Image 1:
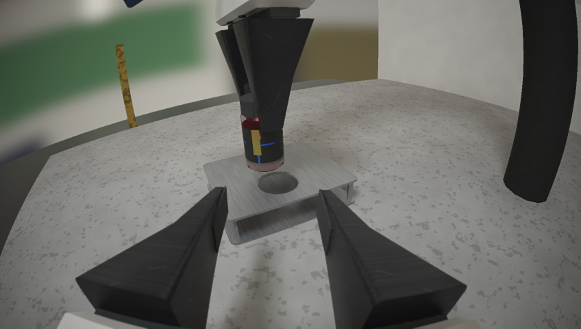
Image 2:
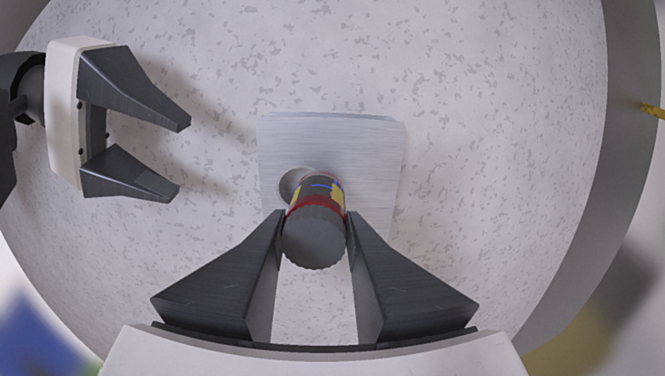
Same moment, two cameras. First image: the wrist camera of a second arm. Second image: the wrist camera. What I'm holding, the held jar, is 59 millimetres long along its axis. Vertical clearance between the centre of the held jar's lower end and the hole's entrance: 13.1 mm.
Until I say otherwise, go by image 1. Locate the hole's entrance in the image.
[278, 182]
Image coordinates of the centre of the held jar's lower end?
[265, 163]
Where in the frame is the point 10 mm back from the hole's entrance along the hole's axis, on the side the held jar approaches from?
[277, 171]
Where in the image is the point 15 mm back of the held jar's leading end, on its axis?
[264, 147]
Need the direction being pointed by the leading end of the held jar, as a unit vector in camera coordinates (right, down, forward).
[0.04, 0.86, 0.51]
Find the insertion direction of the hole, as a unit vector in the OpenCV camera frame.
[0.04, 0.89, 0.45]
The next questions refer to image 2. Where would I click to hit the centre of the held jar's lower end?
[320, 192]
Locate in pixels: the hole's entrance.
[301, 189]
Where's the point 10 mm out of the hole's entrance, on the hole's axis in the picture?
[300, 196]
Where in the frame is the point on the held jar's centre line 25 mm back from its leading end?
[317, 210]
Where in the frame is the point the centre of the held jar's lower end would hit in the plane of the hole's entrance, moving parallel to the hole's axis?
[320, 184]
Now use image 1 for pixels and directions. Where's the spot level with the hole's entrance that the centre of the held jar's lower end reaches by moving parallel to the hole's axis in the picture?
[266, 176]
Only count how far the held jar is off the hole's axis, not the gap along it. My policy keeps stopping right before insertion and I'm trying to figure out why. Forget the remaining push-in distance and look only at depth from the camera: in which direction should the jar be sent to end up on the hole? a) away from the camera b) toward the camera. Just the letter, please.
b
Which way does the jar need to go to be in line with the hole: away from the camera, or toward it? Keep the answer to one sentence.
It needs to go toward the camera.
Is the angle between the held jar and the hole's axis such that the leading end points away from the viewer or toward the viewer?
Away
